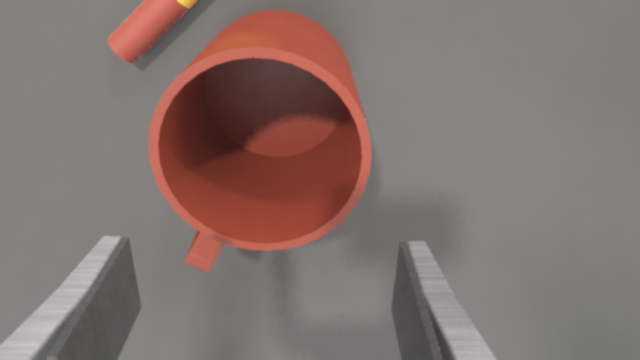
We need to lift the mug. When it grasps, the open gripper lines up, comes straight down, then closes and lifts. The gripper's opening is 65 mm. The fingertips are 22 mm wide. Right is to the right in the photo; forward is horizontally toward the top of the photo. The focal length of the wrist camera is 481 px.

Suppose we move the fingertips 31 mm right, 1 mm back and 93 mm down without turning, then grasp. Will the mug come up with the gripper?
Yes

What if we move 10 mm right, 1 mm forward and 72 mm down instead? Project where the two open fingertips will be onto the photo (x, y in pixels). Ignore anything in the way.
(223, 152) and (392, 156)

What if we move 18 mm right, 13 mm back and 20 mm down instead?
(227, 264) and (442, 267)

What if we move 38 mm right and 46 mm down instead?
(295, 186) and (486, 189)
